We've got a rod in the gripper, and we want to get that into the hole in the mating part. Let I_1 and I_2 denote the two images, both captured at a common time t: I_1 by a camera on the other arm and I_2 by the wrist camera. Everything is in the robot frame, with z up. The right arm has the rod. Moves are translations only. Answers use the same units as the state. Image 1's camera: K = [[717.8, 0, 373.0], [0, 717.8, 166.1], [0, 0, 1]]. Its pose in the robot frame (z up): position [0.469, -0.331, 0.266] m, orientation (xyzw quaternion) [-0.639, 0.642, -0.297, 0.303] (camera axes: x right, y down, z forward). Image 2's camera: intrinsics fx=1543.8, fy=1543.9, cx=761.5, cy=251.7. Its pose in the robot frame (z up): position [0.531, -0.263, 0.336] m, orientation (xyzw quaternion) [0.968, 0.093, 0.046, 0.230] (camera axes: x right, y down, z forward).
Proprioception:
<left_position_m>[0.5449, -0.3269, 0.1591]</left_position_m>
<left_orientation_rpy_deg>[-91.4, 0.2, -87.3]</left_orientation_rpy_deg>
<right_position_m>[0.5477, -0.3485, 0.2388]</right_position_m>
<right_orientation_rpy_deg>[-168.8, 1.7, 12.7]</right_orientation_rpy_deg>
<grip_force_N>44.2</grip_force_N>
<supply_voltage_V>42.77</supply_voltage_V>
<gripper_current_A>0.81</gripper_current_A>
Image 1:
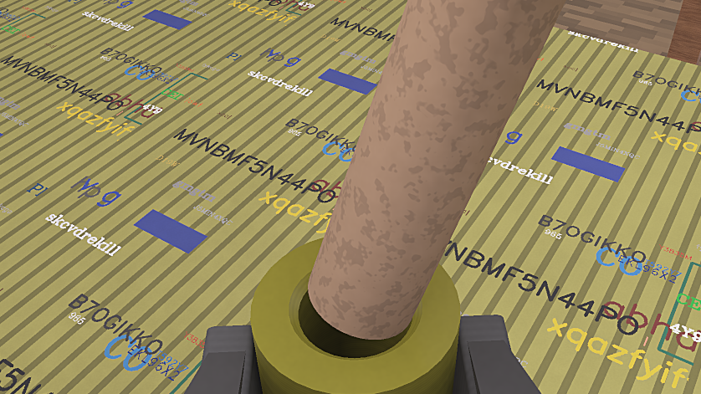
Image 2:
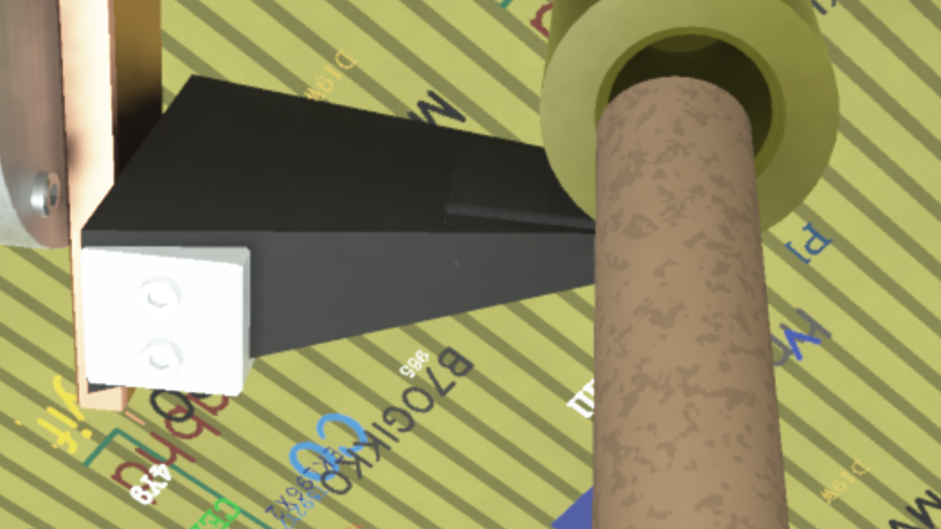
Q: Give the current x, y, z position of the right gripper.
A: [0.5477, -0.3485, 0.2388]
